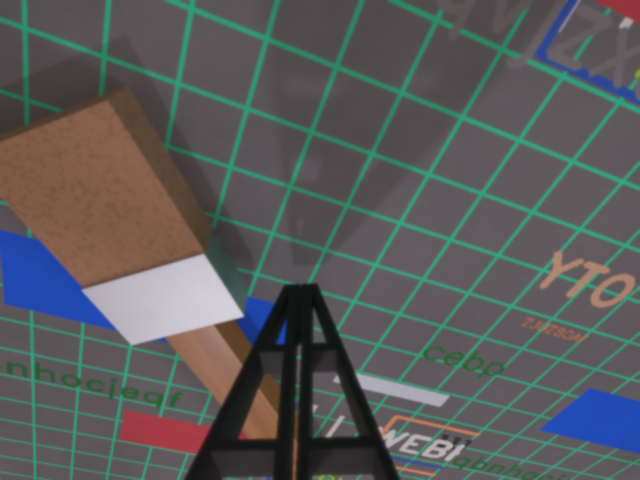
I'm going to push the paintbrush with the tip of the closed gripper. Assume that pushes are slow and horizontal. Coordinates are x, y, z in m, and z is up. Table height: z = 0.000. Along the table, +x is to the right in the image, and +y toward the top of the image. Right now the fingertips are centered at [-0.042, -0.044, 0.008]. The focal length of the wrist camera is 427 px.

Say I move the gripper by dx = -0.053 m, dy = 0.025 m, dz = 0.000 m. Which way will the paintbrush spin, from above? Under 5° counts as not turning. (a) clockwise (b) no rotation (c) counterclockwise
c

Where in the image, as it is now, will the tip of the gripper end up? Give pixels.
[109, 225]

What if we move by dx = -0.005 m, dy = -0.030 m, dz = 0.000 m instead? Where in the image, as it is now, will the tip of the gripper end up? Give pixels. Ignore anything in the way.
[290, 353]

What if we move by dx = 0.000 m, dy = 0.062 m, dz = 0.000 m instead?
[294, 89]

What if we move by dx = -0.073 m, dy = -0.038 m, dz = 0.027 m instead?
[70, 439]

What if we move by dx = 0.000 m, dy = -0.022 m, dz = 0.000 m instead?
[303, 339]
